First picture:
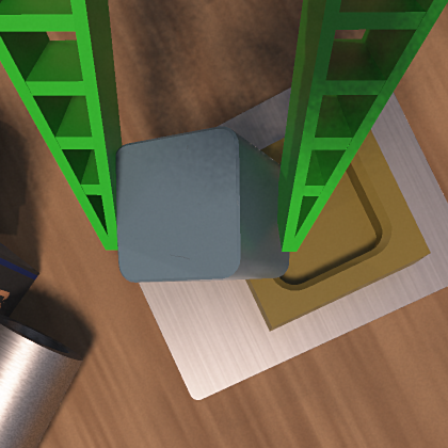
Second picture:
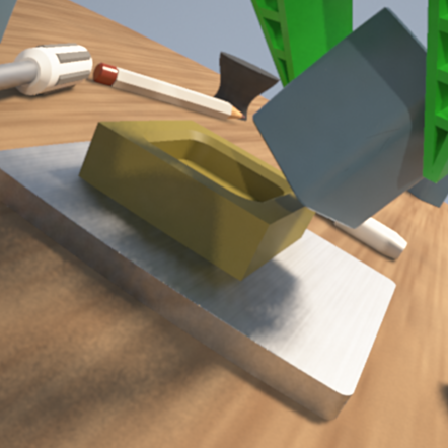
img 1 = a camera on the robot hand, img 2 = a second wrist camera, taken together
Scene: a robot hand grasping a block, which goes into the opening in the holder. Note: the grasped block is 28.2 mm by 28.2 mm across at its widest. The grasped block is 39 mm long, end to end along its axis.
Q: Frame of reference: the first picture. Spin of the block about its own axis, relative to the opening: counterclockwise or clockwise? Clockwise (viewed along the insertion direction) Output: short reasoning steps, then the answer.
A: Across its bottom, its midline runs from (237, 172) to (238, 277)
Matched to the opening, that would run from (216, 181) to (259, 271)
So it's rolled about 26° clockwise
Answer: Clockwise

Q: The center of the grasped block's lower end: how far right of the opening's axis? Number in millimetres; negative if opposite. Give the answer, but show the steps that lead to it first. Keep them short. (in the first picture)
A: Bottom at (238, 226), opening at (313, 215)
Gap along the axis ≈ 8.6 mm
Pushed straight in, it lands at (238, 235)
Its miss has a component of 69.6 px left
Scale that way ≈ 3.55 px/mm
Offset = 69.6 / 3.55 = 19.6 mm
Answer: -19.6

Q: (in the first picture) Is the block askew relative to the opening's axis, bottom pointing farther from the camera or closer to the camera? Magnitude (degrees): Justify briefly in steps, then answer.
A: Bottom at (238, 226)
30 mm back along its center line: (190, 214)
If it were straight, that would be at (236, 184)
The difference has a component of 33.9 px closer to the camera
At about 4.75 px/mm, that's 33.9 / 4.75 = 7.1 mm
Its top leans asin(7.1 / 30) = 14° that way, so its bottom points farther from the camera
Answer: Farther, 14°

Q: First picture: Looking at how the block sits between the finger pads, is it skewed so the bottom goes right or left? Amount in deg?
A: Right, 24°

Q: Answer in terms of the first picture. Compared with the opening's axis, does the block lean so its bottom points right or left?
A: Right

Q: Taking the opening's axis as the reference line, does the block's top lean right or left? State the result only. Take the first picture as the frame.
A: Left

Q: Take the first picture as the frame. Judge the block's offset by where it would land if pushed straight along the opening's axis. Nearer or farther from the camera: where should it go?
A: farther

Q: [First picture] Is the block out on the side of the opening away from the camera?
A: No
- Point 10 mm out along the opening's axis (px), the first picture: (319, 203)
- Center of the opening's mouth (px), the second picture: (222, 161)
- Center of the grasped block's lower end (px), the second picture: (304, 174)
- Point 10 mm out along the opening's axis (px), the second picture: (239, 126)
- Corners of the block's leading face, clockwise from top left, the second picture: (248, 113), (307, 151), (356, 231), (300, 204)
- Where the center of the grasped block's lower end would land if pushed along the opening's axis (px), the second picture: (287, 205)

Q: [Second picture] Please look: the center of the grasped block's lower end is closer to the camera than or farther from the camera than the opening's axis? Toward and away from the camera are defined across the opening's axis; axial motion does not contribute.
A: Closer

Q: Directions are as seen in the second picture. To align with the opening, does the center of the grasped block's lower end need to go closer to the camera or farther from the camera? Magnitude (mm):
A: Farther, 10.1 mm
